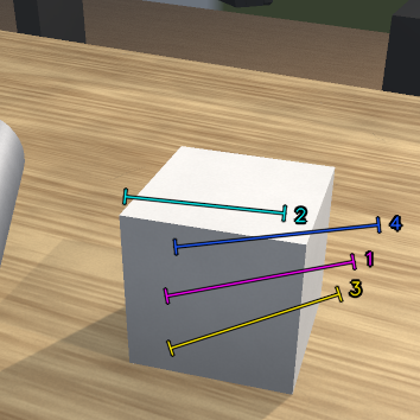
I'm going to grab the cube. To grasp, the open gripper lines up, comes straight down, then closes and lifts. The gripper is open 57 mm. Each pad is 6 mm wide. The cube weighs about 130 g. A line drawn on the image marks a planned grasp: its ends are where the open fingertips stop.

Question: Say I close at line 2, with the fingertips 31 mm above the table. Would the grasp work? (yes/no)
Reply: no
